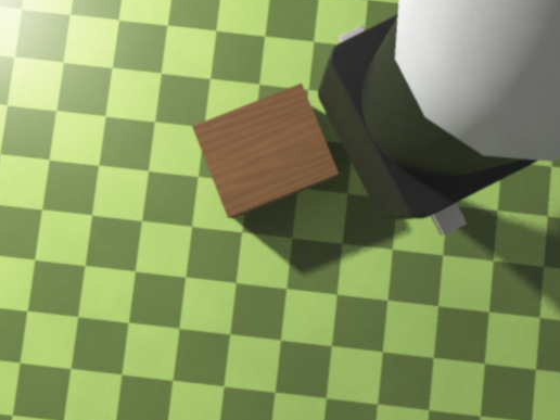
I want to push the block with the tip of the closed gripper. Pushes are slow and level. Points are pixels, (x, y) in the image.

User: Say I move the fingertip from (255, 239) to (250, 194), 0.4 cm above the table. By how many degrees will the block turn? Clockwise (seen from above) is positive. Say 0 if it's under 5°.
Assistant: 14
